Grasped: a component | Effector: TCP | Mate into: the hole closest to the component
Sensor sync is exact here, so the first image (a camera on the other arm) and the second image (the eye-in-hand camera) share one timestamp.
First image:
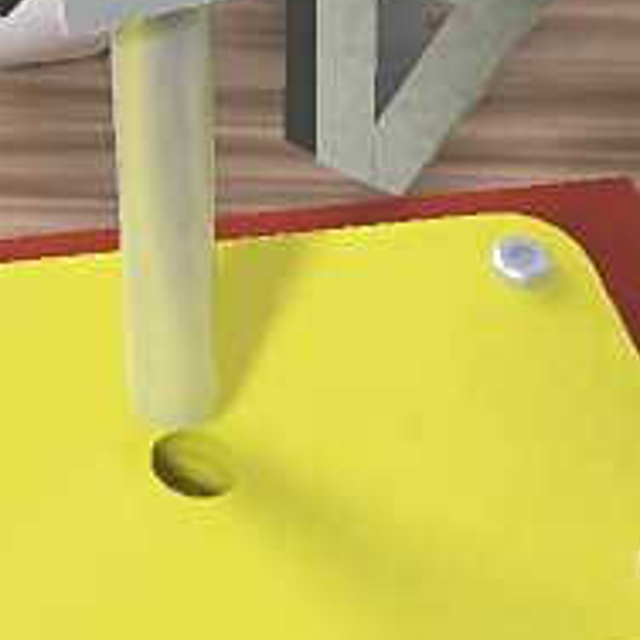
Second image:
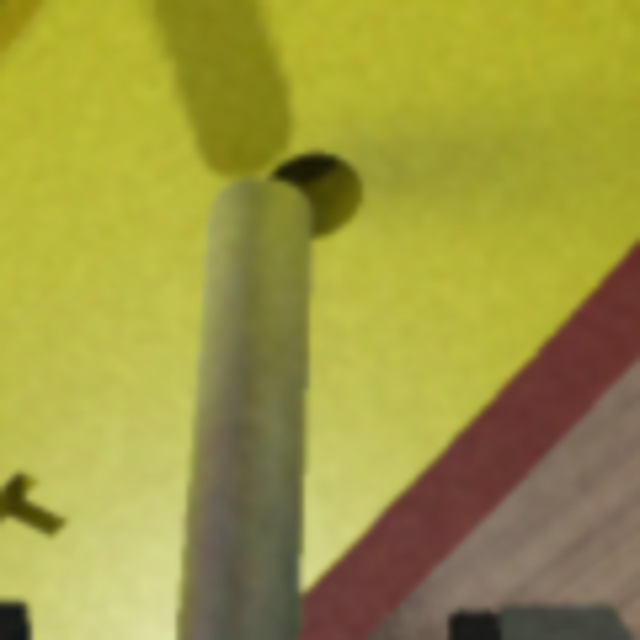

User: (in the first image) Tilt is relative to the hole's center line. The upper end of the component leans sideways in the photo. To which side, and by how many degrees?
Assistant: Left, 11.9°

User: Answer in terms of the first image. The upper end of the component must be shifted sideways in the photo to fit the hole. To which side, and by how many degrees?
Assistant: Right, 11.9°

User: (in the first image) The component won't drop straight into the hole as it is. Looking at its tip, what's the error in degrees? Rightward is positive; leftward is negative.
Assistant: +11.9°

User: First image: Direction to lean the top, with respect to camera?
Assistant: Away from the camera.

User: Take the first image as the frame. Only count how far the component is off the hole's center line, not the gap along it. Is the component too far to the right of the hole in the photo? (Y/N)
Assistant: N

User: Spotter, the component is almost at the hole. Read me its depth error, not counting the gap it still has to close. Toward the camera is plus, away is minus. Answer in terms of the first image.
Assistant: -2 mm

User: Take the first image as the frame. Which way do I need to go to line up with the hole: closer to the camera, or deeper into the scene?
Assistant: Closer to the camera.
